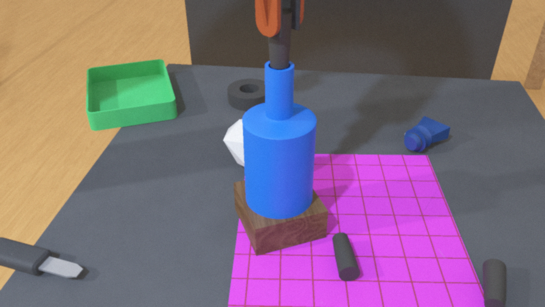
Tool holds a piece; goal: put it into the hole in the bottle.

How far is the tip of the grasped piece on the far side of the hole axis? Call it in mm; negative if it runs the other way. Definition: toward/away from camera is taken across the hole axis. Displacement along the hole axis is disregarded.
0
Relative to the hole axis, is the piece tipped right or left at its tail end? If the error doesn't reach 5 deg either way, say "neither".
neither
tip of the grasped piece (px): [279, 65]
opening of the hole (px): [279, 65]
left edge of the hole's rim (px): [268, 65]
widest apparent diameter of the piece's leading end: 19 px
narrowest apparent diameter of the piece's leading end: 8 px
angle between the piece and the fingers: 0 deg
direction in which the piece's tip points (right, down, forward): [0.01, 0.82, 0.57]
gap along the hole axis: 0 mm
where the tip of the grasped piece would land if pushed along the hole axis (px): [279, 65]
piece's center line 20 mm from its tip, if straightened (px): [279, 40]
